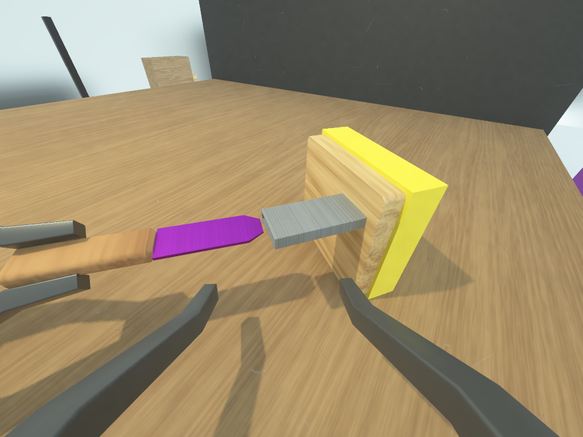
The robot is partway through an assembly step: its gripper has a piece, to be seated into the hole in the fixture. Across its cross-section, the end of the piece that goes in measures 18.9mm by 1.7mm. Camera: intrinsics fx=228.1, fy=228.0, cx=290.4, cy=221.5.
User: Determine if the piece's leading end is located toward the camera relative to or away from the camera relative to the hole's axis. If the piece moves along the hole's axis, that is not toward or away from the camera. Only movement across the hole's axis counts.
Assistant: away

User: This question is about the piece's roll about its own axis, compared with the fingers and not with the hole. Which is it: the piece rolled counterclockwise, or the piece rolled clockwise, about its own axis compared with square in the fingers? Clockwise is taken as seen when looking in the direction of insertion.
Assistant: counterclockwise

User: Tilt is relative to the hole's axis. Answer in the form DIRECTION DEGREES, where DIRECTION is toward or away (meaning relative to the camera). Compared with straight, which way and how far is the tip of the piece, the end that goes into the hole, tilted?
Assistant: toward 3

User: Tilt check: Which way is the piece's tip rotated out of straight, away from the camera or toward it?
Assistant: The tip is rotated 3° toward the camera.

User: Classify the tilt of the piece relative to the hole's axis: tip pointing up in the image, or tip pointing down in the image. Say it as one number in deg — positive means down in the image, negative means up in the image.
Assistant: 2

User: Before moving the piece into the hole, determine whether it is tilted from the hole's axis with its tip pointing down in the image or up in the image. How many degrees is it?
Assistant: 2° down
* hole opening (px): (267, 228)
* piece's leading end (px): (261, 225)
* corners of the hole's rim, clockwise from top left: (261, 212), (273, 239), (274, 245), (262, 218)
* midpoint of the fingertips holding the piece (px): (81, 254)
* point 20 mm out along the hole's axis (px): (225, 237)
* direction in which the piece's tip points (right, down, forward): [0.96, -0.16, 0.23]
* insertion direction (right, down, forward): [0.94, -0.20, 0.28]
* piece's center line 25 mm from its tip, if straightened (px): (212, 236)
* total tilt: 4°
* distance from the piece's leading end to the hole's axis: 10 mm
